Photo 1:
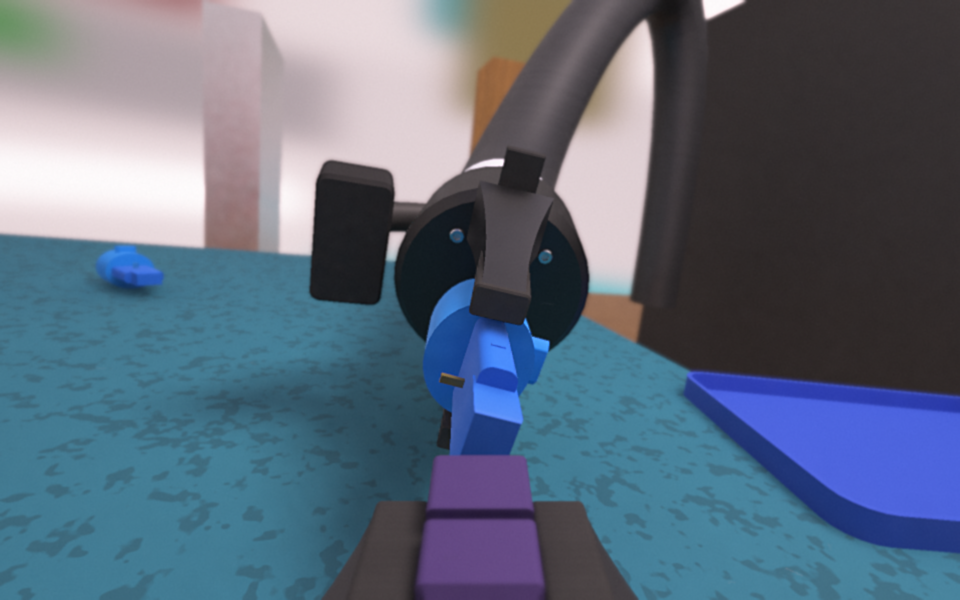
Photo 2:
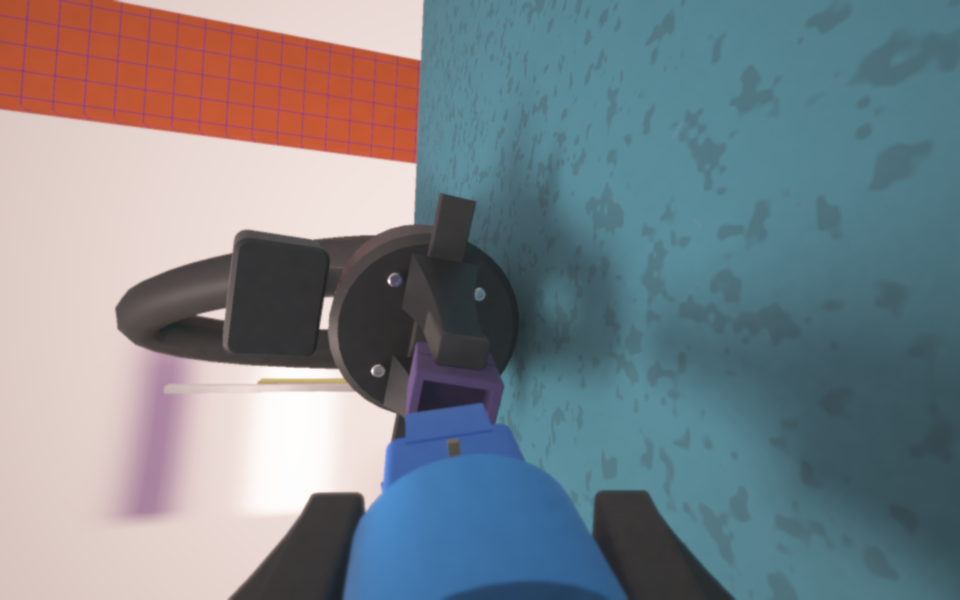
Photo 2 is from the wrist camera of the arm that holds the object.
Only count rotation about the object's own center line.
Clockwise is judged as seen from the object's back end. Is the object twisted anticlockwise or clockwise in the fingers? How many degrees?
5° anticlockwise
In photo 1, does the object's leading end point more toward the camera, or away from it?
Toward
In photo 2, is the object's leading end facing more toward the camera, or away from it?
Away
